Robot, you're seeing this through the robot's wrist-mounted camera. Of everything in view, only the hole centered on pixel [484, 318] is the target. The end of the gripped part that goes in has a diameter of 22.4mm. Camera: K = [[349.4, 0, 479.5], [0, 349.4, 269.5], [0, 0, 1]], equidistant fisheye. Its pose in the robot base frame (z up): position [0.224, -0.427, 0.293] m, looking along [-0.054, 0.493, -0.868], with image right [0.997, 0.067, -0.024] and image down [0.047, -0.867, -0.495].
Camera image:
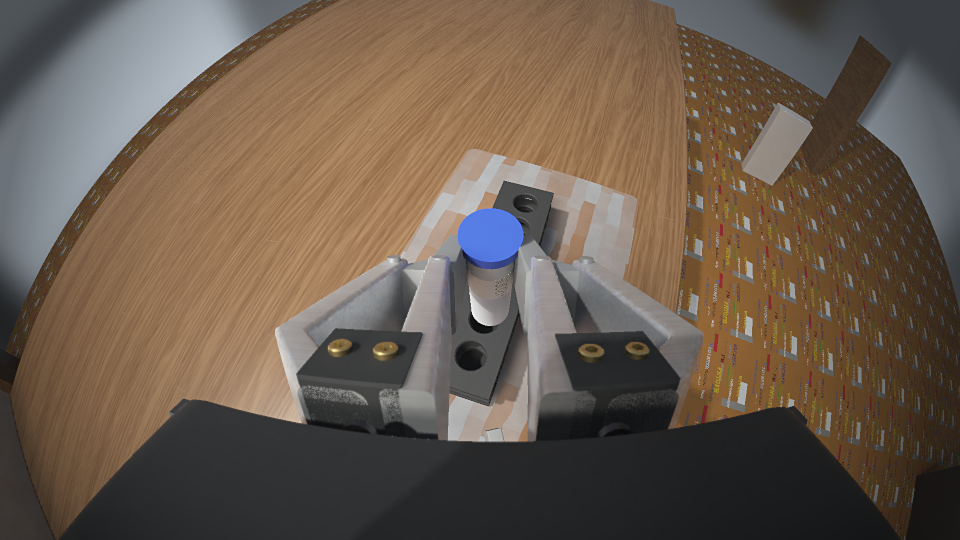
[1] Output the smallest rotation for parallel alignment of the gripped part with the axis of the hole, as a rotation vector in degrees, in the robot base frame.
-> [0, 0, 0]
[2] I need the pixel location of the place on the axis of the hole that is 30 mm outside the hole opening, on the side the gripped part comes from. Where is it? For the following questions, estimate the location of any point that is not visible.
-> [483, 303]
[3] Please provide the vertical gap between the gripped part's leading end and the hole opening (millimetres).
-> 62.7
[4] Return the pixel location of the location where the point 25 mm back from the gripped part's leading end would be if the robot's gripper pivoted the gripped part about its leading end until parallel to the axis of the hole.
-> [490, 290]
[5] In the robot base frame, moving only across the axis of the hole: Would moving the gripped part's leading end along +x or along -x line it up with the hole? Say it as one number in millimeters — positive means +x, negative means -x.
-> -5.5
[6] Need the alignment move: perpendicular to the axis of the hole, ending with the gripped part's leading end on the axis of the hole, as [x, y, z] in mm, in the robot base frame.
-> [-5.5, 18.2, 0.0]
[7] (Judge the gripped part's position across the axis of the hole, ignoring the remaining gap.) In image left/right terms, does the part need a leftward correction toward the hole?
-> Yes
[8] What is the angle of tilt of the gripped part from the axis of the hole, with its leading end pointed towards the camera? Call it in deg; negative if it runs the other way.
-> 0
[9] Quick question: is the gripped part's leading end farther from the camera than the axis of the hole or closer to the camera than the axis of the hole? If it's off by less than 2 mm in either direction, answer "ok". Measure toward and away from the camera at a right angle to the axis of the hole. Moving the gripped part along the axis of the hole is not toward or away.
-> Closer
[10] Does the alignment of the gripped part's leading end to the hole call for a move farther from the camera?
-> Yes
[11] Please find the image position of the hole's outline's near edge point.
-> [484, 333]
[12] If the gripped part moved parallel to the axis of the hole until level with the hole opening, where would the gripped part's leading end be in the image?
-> [490, 341]
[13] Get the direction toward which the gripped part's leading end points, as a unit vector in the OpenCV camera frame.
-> [0.02, 0.50, 0.87]
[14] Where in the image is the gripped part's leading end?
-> [490, 309]
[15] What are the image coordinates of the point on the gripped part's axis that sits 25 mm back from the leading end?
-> [490, 290]
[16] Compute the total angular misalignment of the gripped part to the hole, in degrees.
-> 0
